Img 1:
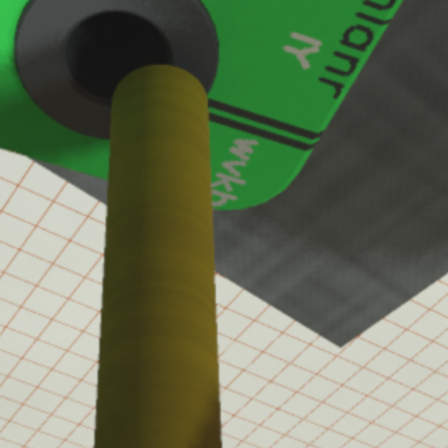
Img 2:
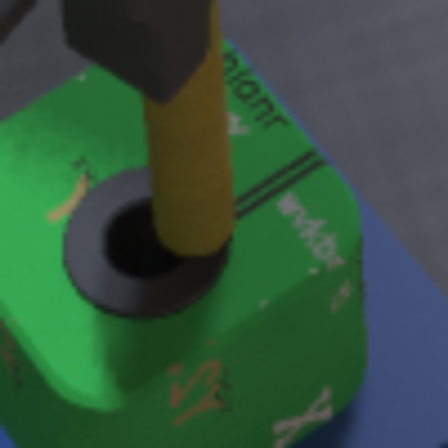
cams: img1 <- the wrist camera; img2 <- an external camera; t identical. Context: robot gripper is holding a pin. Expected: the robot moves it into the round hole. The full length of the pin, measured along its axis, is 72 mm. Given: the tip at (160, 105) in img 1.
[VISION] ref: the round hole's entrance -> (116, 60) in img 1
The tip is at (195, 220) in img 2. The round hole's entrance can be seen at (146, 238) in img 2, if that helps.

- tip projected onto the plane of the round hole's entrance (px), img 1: (160, 95)
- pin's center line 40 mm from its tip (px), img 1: (158, 358)
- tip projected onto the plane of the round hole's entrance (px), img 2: (196, 228)
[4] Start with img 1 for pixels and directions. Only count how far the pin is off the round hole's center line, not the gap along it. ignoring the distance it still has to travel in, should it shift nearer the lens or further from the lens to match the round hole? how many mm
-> nearer the lens, 5 mm
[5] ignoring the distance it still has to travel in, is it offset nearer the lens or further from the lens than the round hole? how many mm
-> further from the lens, 5 mm
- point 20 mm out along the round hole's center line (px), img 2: (137, 157)
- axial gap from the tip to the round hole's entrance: 2 mm
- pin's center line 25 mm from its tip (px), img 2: (185, 116)
